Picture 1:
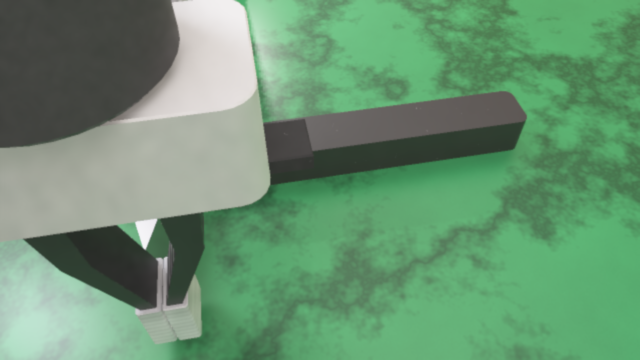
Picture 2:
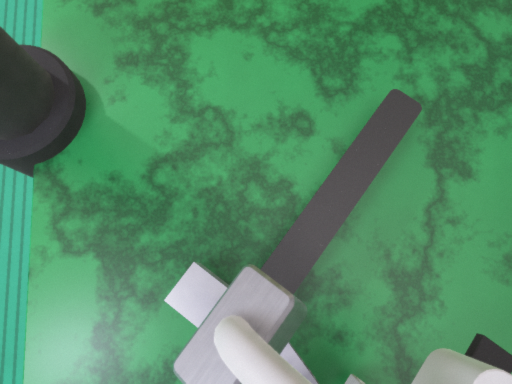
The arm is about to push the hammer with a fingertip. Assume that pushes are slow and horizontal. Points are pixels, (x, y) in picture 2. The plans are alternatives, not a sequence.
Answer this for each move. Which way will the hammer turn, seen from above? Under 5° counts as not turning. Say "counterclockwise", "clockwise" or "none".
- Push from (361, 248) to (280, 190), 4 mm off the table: counterclockwise
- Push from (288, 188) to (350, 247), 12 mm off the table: clockwise
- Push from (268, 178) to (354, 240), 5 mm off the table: clockwise
